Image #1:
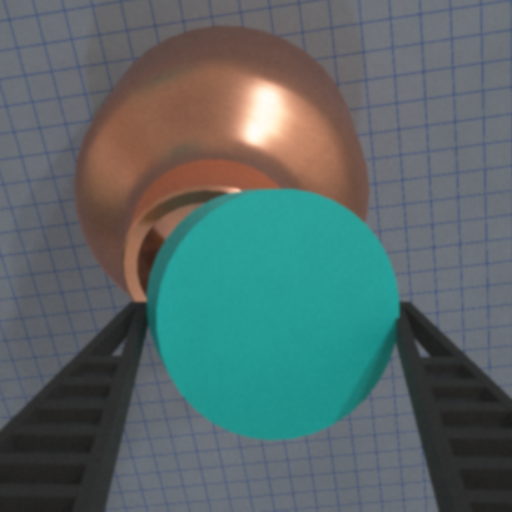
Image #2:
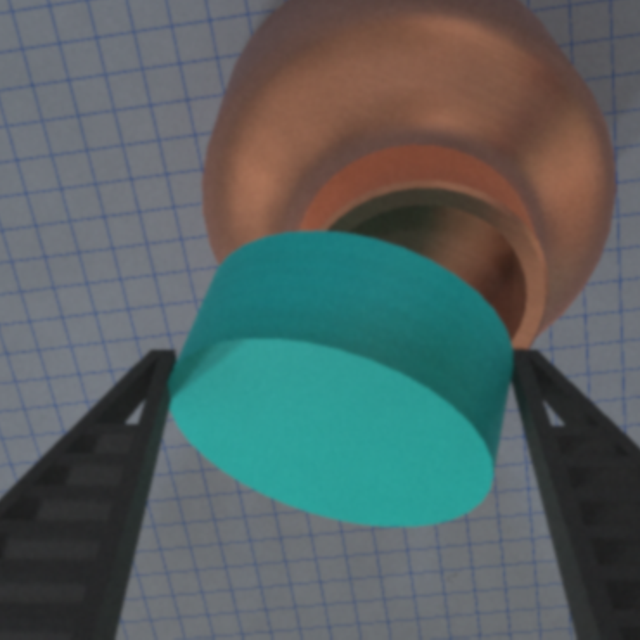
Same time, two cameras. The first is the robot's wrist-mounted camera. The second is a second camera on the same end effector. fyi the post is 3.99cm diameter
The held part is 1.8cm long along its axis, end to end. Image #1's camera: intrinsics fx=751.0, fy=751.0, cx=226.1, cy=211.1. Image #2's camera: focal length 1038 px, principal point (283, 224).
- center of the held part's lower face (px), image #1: (257, 300)
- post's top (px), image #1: (211, 270)
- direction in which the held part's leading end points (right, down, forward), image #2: [0.29, -0.73, 0.63]
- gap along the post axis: 11.4 mm

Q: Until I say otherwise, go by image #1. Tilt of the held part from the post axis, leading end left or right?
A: left

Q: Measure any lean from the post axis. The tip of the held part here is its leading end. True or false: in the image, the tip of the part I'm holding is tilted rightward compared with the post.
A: False

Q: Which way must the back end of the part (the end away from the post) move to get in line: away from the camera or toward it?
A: Away from the camera

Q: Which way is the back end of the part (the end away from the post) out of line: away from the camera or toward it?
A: Toward it
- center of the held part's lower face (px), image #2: (356, 335)
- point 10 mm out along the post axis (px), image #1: (208, 294)
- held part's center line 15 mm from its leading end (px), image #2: (330, 421)
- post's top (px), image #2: (421, 300)
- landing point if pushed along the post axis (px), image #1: (258, 272)
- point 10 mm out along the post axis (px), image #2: (426, 333)
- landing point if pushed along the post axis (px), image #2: (355, 297)

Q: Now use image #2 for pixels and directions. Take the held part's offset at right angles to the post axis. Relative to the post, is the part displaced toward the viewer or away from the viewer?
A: Toward the viewer
